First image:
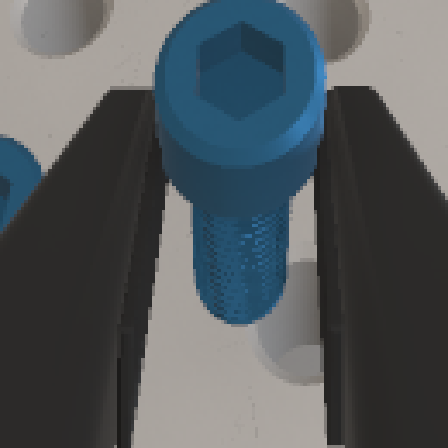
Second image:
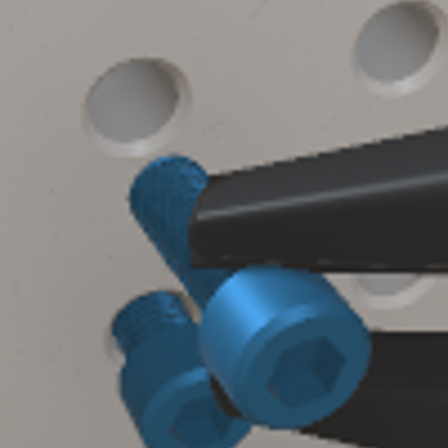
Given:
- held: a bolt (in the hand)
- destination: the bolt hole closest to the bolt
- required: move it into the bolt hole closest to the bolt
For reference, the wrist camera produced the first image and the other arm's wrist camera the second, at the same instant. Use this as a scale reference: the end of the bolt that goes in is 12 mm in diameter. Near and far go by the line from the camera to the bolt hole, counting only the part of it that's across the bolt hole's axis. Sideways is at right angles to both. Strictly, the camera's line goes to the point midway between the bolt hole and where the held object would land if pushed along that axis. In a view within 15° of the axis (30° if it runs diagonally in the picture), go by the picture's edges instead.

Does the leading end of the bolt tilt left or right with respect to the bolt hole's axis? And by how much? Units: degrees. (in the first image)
2 deg left
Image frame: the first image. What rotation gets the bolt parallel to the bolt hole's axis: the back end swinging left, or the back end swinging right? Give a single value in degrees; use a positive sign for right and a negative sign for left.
-2
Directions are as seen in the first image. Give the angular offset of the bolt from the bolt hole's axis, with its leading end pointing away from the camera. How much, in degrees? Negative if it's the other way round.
3
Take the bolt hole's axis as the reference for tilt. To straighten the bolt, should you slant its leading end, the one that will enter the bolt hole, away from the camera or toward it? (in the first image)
toward
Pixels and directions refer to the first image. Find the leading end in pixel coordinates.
x=241, y=273
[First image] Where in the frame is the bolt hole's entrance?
x=306, y=310
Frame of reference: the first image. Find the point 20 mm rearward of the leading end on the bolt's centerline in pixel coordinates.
x=240, y=192
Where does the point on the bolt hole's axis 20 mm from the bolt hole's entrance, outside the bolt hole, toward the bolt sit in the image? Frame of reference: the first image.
x=303, y=225
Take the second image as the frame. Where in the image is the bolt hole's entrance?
x=137, y=108
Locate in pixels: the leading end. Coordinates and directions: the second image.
x=166, y=190
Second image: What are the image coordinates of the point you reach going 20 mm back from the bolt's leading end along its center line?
x=222, y=263
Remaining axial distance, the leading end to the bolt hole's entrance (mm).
9.7 mm
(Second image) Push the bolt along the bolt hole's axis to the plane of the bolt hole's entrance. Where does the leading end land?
x=144, y=154
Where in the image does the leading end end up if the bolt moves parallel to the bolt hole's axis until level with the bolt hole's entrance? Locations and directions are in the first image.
x=244, y=313
